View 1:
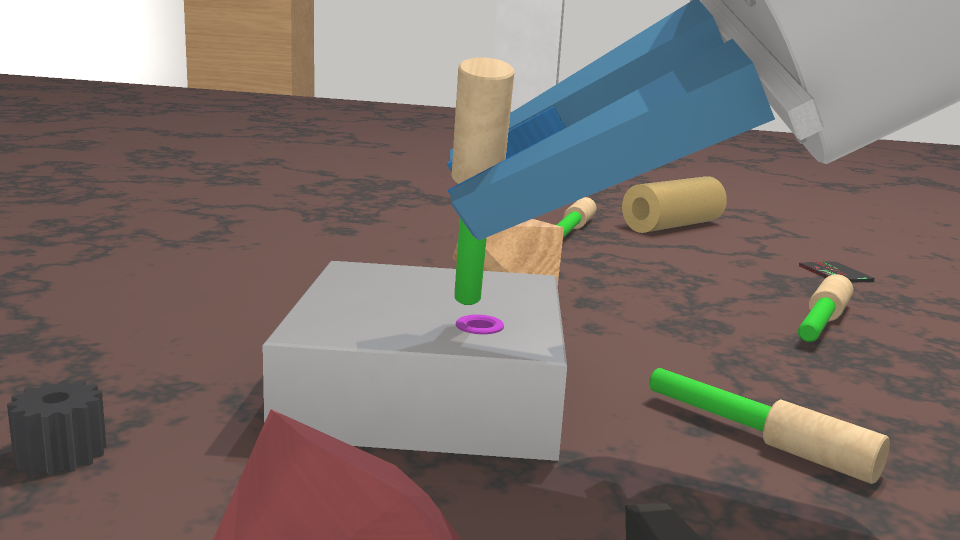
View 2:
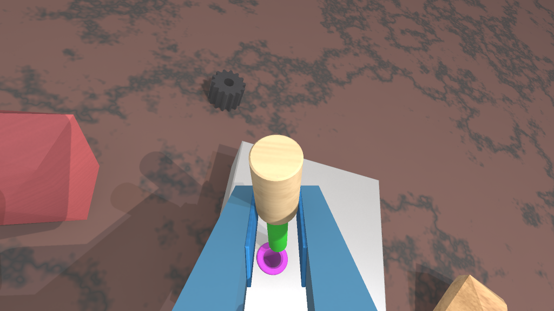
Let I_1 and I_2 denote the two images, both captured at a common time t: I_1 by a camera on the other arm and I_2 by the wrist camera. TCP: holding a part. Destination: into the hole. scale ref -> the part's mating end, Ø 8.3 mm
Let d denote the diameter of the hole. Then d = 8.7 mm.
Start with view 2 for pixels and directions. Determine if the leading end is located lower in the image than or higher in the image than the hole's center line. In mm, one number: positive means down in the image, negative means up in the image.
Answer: -4.3
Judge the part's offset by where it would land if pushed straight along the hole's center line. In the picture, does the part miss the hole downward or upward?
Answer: It misses upward in the picture.
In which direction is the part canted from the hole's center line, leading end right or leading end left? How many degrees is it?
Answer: 18° right
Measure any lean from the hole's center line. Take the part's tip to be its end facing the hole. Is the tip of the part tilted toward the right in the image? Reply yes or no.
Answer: yes
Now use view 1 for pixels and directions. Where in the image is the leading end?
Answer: (467, 298)
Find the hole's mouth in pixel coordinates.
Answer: (480, 322)
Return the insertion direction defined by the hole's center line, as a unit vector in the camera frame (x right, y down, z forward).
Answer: [-0.06, 0.96, 0.28]
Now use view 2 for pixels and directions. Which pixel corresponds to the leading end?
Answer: (277, 243)
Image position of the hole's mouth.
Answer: (272, 257)
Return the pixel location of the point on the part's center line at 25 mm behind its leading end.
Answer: (277, 223)
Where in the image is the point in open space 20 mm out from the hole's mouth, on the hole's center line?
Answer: (286, 245)
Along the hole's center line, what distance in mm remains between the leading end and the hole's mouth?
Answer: 7.7 mm
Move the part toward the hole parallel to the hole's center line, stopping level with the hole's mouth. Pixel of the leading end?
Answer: (272, 248)
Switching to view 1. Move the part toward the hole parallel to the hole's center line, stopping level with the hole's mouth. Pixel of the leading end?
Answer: (466, 322)
